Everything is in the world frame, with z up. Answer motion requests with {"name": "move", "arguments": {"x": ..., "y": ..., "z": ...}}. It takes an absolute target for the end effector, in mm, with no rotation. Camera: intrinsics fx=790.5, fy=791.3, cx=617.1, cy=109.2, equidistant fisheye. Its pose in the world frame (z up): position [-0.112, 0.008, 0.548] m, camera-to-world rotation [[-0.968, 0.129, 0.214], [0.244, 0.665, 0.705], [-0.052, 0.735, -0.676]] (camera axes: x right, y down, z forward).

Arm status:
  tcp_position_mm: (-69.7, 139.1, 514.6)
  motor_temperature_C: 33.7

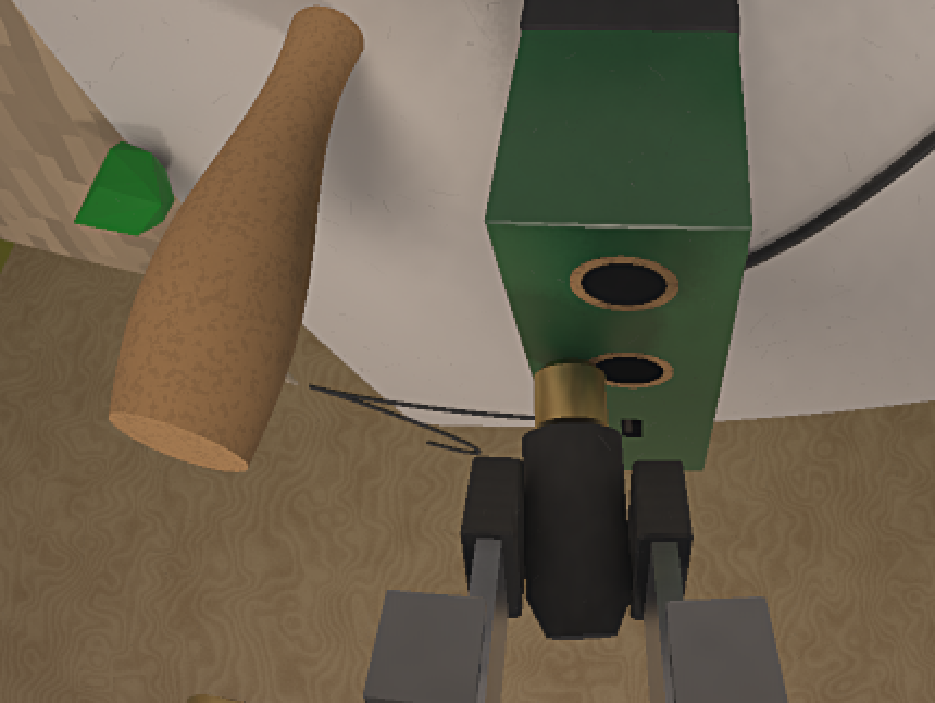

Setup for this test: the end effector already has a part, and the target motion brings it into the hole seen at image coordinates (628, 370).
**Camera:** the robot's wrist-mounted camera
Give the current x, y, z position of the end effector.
(-69.7, 139.1, 514.6)

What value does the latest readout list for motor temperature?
33.7 C
